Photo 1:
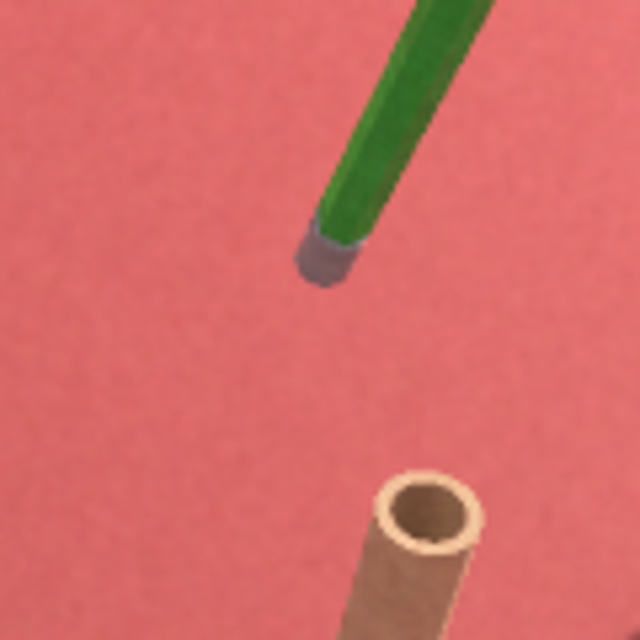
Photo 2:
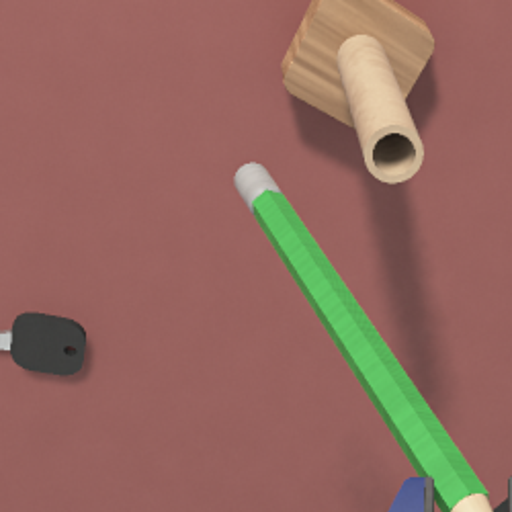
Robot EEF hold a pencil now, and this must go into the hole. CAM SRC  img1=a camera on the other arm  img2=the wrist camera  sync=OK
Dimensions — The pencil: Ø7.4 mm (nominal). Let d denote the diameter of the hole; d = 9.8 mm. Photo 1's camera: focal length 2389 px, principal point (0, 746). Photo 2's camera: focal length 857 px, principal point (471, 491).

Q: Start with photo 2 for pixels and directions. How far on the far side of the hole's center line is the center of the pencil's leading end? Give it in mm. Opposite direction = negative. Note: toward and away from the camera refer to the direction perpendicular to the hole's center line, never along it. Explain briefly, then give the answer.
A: Photo 2: leading end at (250, 177), hole at (394, 154)
Photo 1: leading end at (320, 265), hole at (429, 512)
Let g be the gap along the axis, d the offset away from photo 2's camera, and s the offset to the right in photo 2
s ≈ -31.4 mm
In photo 2 it looks -5.4 mm out along the axis: 0.45 g + 0.88 d + 0.15 s = -5.4
In photo 1 it looks 26.0 mm out along the axis: 0.66 g - 0.63 d - 0.41 s = 26.0
Solving: g = 12.9 mm, d = -7.4 mm
=> -7.4
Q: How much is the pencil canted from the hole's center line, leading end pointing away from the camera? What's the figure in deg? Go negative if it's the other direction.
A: -7
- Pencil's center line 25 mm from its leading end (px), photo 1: (374, 159)
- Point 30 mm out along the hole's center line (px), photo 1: (482, 345)
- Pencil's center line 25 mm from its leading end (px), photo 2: (293, 244)
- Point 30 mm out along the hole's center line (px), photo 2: (417, 221)
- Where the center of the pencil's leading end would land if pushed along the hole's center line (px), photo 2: (247, 149)
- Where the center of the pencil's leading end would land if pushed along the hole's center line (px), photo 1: (304, 336)
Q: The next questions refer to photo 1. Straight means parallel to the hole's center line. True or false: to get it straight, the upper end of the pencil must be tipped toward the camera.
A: False
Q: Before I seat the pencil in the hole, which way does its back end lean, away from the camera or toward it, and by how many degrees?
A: Toward the camera, by 14 degrees.
